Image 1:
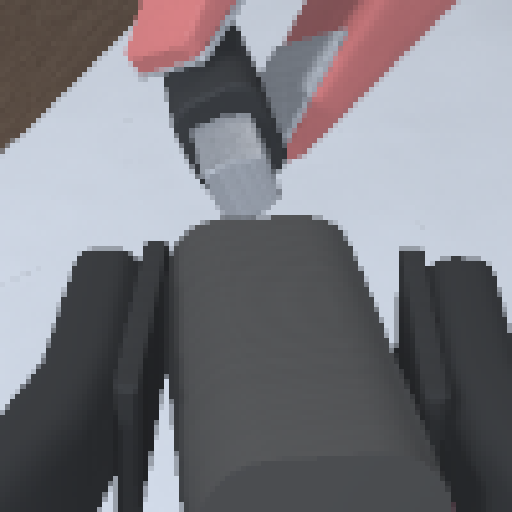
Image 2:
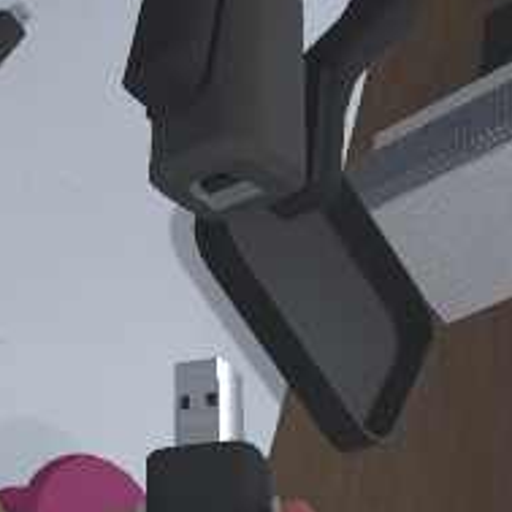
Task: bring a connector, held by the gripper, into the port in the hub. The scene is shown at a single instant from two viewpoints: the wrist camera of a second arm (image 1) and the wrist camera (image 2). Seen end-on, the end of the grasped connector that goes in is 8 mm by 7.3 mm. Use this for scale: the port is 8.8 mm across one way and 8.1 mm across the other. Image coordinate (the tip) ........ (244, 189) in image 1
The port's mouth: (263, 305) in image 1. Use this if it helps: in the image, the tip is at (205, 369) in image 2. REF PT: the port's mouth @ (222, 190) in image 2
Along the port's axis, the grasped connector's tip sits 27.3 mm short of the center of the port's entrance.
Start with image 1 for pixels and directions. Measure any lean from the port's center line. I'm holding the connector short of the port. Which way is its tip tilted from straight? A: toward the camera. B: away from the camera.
B
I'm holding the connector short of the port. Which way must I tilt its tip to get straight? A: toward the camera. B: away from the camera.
A
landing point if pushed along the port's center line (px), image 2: (211, 188)
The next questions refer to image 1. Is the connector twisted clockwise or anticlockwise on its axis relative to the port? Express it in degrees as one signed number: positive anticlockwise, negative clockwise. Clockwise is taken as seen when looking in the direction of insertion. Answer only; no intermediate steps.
-25
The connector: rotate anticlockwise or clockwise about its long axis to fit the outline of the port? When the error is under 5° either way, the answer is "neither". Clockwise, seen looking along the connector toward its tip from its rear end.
anticlockwise
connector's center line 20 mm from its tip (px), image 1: (223, 114)
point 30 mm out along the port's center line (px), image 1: (231, 171)
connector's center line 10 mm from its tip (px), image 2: (207, 441)
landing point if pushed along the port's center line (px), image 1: (276, 314)
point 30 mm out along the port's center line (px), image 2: (216, 389)
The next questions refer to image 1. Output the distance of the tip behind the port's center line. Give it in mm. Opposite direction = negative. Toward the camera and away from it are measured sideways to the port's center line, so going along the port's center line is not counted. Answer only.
1.3
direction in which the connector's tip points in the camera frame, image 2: [-0.03, -0.83, 0.56]
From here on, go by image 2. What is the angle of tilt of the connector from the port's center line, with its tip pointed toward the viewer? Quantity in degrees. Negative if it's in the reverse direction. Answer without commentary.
-1
